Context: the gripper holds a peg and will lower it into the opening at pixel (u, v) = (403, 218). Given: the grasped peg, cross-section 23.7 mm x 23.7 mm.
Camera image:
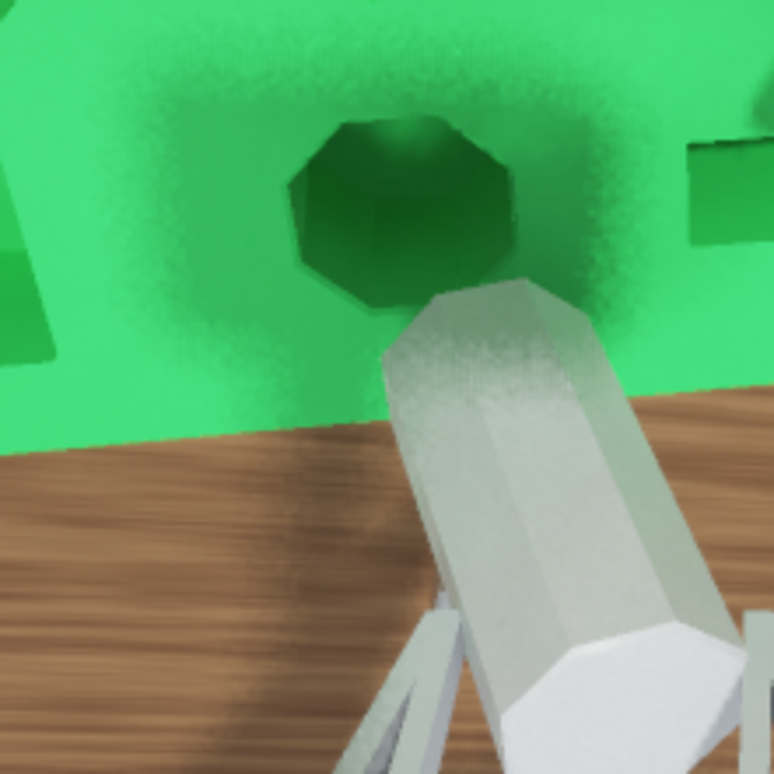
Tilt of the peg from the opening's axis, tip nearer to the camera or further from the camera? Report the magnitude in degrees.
nearer, 5°

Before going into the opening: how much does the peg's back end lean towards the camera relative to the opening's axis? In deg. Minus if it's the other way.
-5

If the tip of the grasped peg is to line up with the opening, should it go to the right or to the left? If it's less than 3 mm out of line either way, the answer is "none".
left

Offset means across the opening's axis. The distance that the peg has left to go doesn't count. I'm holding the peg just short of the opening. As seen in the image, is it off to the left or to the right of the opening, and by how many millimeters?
To the right, 8.8 mm

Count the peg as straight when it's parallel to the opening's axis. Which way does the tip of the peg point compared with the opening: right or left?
Left

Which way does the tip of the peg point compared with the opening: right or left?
Left

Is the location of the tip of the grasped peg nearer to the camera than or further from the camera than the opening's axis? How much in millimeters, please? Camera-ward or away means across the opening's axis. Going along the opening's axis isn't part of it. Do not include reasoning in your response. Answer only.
further, 13.2 mm
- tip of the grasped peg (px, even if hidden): (487, 364)
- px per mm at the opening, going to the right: 8.9
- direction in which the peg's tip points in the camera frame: [-0.35, -0.64, 0.68]
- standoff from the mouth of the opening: 10.9 mm
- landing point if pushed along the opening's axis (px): (483, 313)
